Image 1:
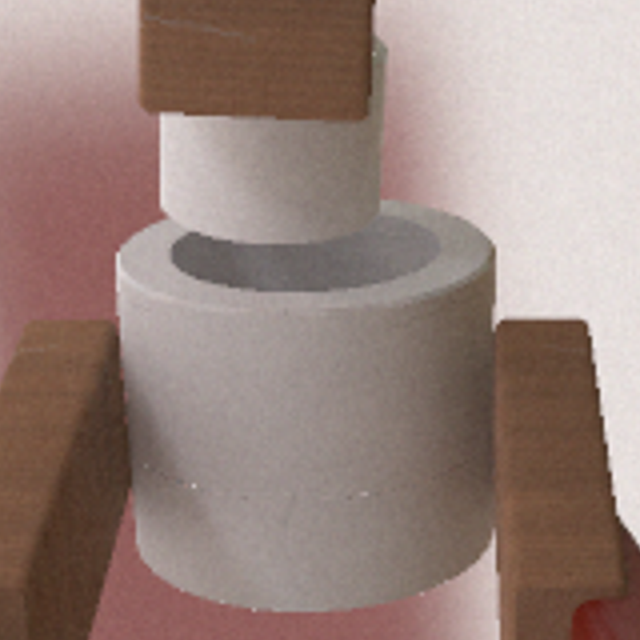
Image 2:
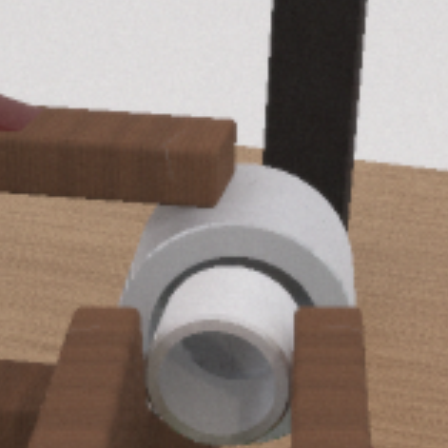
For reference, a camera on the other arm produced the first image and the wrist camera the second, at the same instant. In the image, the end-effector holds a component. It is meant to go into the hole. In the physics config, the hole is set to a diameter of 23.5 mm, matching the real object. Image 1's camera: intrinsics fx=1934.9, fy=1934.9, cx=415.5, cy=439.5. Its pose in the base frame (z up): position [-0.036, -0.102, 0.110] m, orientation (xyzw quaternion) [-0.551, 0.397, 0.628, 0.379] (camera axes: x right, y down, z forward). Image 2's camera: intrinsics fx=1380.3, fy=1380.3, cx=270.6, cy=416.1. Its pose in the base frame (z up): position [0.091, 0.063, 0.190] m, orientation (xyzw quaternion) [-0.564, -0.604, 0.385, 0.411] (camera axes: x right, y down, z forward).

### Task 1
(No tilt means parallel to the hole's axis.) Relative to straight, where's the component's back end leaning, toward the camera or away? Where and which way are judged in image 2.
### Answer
It's leaning away from the camera.
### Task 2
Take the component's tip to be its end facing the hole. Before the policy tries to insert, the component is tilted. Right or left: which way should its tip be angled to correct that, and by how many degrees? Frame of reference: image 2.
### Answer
Left, 4 degrees
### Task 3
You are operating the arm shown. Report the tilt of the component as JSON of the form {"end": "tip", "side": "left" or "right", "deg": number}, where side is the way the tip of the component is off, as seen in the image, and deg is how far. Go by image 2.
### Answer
{"end": "tip", "side": "right", "deg": 4}
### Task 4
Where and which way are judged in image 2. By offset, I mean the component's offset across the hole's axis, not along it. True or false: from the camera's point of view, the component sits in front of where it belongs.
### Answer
True
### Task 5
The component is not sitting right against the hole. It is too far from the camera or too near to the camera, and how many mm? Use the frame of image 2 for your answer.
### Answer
Too near to the camera, by 3 mm.
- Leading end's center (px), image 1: (270, 202)
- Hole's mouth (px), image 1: (305, 247)
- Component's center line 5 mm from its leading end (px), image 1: (271, 146)
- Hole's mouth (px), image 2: (235, 338)
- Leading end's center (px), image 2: (233, 331)
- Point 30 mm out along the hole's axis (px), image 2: (221, 442)
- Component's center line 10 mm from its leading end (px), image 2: (222, 367)
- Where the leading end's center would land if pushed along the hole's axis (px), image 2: (234, 319)
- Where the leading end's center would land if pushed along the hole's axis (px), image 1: (272, 248)
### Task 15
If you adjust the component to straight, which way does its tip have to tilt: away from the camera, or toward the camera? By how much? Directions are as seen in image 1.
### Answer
Toward the camera, 5 degrees
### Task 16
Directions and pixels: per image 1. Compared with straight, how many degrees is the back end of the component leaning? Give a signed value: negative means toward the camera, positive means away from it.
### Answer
-5°
